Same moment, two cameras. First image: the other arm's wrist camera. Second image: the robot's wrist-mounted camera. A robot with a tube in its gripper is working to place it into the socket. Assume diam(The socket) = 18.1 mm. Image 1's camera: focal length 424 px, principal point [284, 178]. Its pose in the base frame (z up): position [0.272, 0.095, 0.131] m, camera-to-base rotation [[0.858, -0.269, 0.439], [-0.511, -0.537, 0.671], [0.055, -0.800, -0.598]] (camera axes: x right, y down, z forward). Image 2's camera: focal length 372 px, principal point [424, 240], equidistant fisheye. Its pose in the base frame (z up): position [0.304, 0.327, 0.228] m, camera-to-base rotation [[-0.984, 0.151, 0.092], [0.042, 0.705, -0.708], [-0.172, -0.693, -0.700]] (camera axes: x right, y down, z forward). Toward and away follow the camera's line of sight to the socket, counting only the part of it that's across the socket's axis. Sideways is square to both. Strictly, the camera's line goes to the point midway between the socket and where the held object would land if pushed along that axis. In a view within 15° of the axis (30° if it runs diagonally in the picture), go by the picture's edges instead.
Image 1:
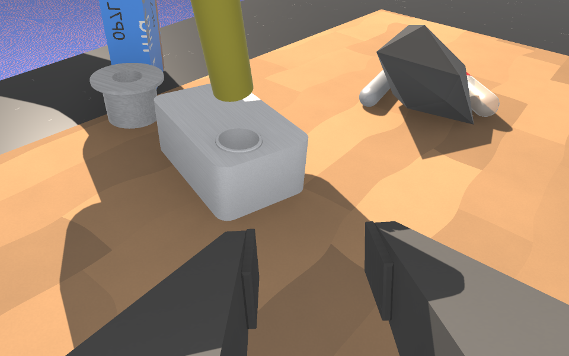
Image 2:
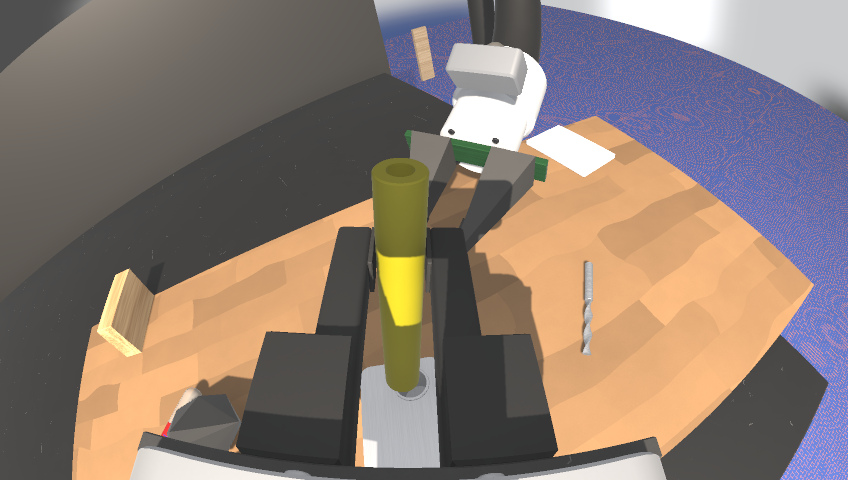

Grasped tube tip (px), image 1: [233, 89]
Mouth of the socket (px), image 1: [238, 138]
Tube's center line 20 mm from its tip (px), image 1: [224, 46]
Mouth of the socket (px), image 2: [410, 383]
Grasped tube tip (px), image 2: [402, 377]
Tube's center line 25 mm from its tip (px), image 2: [401, 351]
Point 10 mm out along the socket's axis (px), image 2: [407, 376]
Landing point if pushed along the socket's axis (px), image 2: [410, 392]
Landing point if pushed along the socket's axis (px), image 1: [233, 132]
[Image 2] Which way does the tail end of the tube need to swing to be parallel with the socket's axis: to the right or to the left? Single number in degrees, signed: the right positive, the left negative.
-14
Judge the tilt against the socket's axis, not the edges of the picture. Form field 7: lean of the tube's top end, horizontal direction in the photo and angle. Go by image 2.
Right, 14°
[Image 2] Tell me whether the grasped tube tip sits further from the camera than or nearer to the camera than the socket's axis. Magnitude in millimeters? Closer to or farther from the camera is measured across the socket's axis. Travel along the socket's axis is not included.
5 mm nearer
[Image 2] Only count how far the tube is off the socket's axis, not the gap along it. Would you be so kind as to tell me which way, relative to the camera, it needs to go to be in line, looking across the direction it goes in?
Away from the camera
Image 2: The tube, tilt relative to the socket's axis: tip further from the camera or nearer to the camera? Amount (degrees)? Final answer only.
0°
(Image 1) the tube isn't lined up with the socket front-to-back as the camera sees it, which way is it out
back, away from the camera
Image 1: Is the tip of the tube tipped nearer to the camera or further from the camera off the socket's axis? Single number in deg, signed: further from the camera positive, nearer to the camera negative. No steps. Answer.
11
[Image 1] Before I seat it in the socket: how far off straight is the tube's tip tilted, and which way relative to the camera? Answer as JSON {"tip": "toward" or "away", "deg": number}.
{"tip": "away", "deg": 11}
